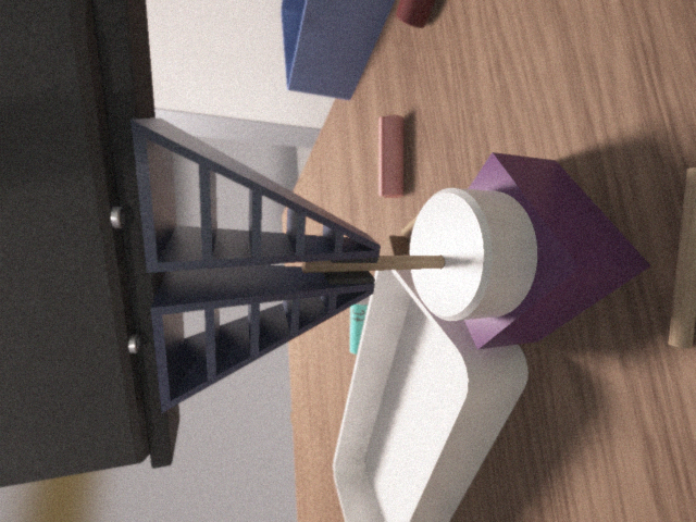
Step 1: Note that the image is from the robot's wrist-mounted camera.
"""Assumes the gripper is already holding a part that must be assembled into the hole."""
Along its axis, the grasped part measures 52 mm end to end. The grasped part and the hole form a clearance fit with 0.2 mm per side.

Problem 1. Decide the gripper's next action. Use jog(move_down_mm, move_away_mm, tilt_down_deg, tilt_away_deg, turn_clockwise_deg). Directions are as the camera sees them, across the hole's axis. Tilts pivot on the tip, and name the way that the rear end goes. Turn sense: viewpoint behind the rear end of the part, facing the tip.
jog(0.1, 0.1, 0, 0, 0)
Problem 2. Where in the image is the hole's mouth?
x=440, y=262
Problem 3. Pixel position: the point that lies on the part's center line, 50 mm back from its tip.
x=308, y=264
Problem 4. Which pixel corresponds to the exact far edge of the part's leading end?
x=436, y=261
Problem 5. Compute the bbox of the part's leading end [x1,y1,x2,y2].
[436, 254, 444, 268]
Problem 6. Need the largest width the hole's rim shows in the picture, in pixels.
15 px
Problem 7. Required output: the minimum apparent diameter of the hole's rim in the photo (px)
9 px
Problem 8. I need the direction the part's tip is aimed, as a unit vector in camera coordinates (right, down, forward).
[0.93, -0.02, 0.36]
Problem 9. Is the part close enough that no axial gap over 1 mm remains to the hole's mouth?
Yes
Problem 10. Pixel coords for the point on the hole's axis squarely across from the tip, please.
x=440, y=262
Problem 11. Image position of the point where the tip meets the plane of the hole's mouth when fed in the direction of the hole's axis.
x=440, y=261
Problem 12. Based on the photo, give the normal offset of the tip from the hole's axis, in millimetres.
0.1 mm
